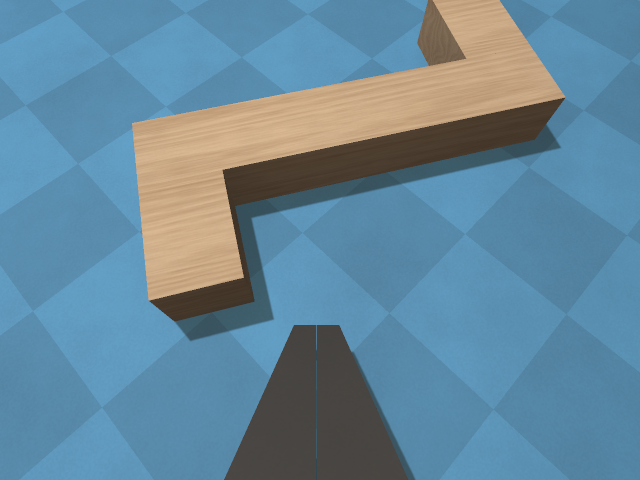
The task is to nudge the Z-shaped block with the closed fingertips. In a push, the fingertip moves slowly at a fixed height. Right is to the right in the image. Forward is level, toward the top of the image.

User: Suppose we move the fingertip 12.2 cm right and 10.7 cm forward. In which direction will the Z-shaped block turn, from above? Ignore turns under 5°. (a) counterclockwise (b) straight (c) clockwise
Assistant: b

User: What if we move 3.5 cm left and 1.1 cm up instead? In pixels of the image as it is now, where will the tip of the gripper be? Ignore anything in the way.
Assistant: [197, 329]
